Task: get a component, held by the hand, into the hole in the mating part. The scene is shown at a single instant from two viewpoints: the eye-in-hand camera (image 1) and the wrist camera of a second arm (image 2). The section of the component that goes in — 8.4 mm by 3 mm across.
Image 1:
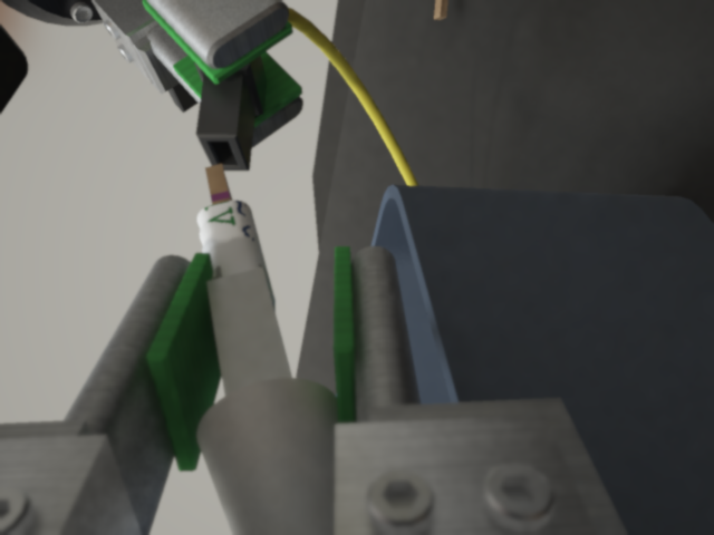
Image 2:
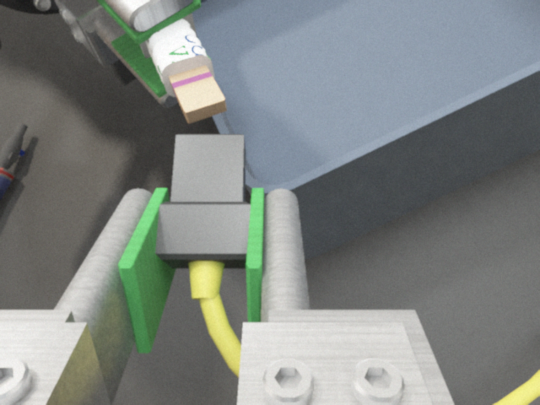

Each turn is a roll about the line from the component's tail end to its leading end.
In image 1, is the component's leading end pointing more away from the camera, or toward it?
away
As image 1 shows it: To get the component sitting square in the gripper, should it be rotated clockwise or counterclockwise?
clockwise
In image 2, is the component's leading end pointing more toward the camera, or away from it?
toward
